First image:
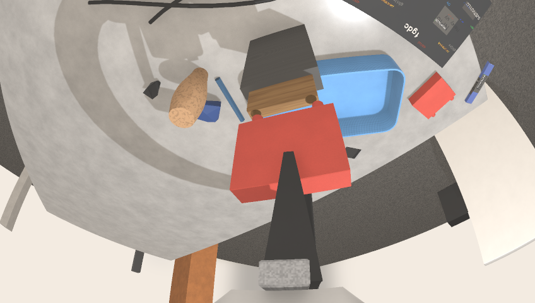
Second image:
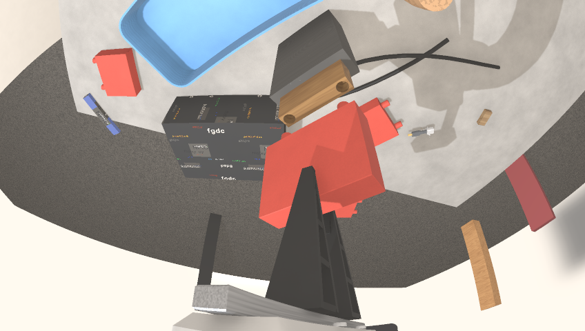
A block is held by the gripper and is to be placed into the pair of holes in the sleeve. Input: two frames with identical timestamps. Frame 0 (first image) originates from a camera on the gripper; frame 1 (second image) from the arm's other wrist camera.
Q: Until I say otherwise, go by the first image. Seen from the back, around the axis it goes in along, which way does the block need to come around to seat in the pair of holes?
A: Counterclockwise
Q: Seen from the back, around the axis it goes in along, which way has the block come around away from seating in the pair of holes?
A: Clockwise
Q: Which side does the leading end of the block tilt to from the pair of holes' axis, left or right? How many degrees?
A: 0 deg
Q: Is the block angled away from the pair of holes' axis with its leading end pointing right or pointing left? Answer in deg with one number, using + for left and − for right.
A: 0
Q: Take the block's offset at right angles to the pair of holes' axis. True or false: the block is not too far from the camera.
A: True
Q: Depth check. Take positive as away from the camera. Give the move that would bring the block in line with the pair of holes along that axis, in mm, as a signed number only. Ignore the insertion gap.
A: +6
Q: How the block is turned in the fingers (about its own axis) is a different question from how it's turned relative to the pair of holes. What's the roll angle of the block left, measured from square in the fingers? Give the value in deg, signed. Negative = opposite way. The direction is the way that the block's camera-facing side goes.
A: +11
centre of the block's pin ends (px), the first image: (287, 111)
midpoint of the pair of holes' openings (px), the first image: (282, 106)
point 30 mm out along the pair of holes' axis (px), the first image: (283, 132)
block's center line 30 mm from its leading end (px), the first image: (288, 140)
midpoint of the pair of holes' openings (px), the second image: (314, 103)
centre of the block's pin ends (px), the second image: (314, 121)
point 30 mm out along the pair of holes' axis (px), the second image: (316, 131)
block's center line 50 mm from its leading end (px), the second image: (317, 179)
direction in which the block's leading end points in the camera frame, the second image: [0.01, -0.78, 0.63]
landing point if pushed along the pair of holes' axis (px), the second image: (313, 110)
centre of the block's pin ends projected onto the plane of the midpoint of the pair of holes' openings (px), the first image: (286, 101)
